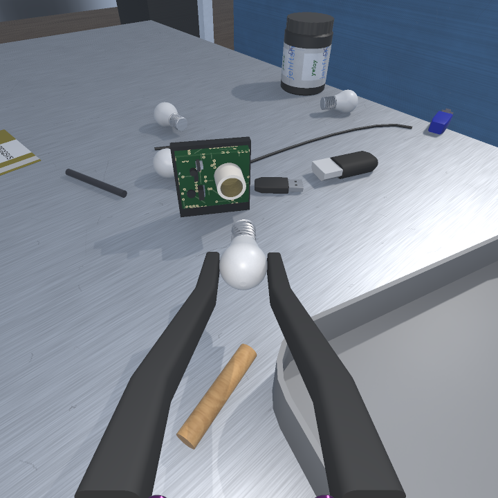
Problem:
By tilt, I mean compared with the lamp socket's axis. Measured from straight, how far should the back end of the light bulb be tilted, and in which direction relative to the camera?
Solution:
3°, away from the camera

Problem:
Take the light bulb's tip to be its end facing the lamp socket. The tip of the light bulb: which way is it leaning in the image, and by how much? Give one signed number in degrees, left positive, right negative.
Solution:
-11°
